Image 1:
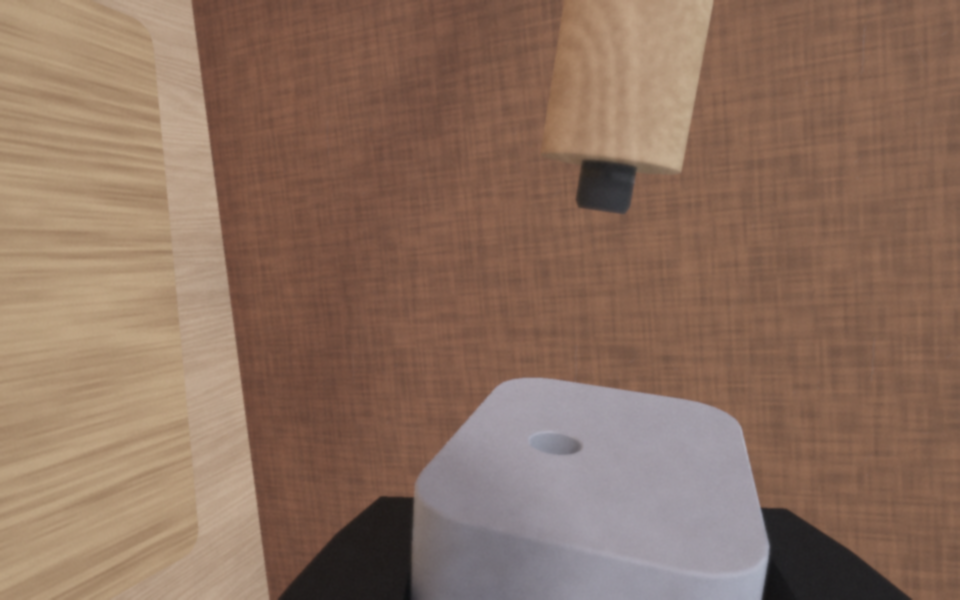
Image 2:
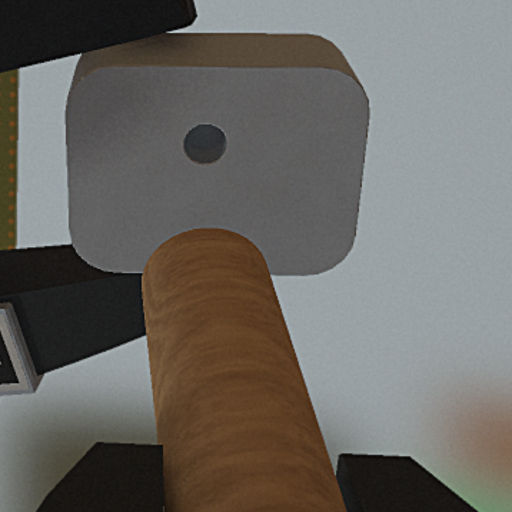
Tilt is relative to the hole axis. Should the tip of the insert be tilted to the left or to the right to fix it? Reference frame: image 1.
The tip should be tilted to the right.

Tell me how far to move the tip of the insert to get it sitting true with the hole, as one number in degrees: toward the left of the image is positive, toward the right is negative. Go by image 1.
-4°

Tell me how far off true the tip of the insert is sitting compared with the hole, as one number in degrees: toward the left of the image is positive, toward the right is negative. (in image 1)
4°

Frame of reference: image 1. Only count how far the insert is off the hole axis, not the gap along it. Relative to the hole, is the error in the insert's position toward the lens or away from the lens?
Toward the lens

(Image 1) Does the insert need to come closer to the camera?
No.

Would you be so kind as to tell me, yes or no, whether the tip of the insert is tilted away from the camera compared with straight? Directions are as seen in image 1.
No

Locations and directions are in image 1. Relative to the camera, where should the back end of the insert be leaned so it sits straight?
Toward the camera

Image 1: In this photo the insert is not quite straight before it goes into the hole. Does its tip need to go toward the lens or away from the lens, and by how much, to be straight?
Away from the lens, 4°

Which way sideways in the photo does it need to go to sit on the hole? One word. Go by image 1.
left
